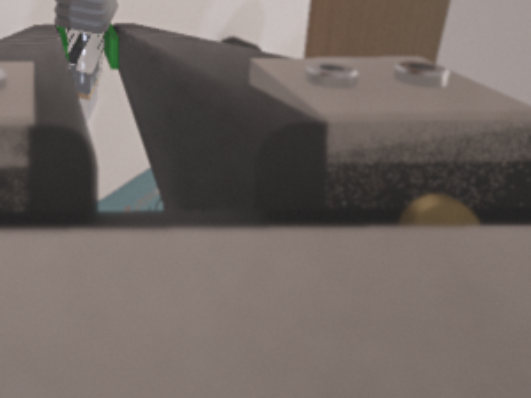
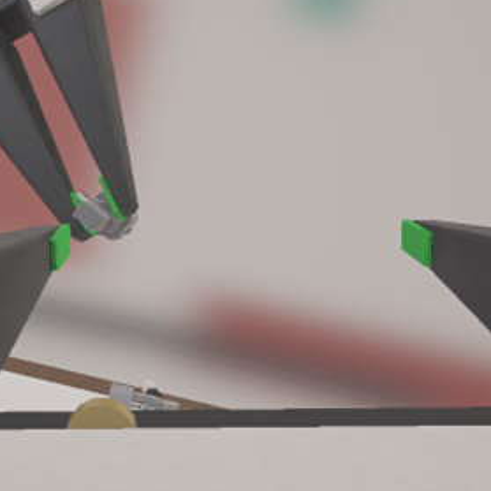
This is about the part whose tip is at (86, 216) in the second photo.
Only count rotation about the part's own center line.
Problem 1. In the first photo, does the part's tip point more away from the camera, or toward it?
Away
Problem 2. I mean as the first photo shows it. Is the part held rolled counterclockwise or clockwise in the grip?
Clockwise
